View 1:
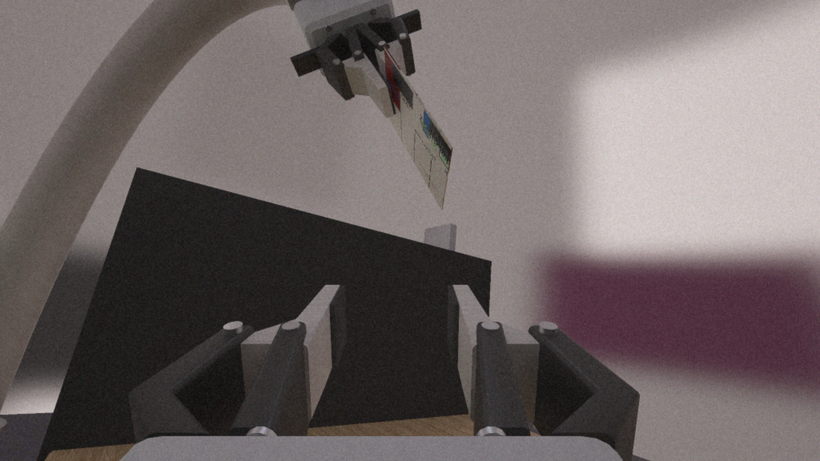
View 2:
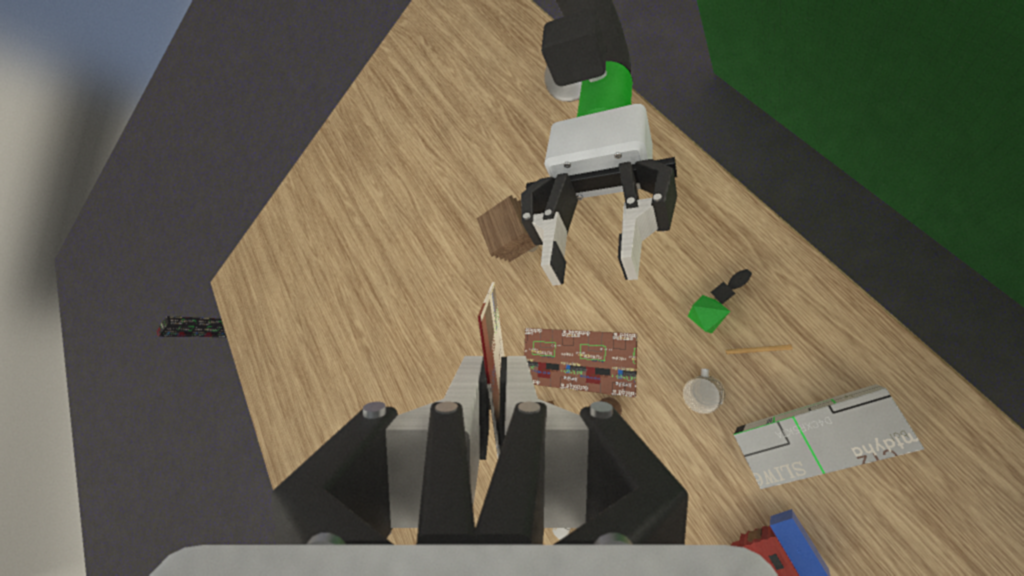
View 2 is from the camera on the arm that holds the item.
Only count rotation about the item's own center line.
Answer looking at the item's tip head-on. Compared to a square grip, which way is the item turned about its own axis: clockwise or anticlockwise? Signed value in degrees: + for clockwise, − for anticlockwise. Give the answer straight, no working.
+8
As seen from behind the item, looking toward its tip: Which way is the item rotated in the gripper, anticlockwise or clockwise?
anticlockwise
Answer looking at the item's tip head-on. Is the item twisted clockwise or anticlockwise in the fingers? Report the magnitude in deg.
8 deg clockwise
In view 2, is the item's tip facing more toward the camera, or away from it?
away
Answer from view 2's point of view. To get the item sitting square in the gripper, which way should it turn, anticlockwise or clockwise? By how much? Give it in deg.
8 deg clockwise
